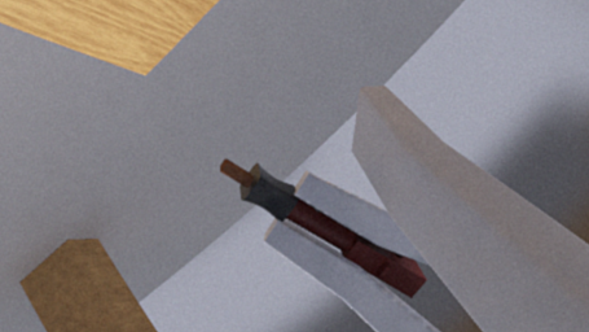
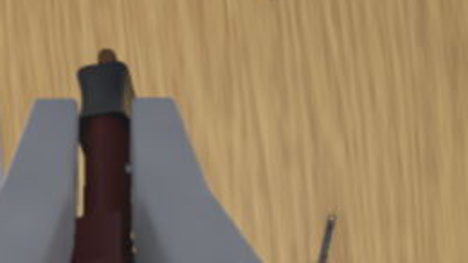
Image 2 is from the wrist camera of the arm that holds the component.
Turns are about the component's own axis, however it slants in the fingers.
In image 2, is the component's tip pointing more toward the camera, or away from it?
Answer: Away
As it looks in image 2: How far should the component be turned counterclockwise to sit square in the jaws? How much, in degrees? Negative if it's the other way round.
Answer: -13
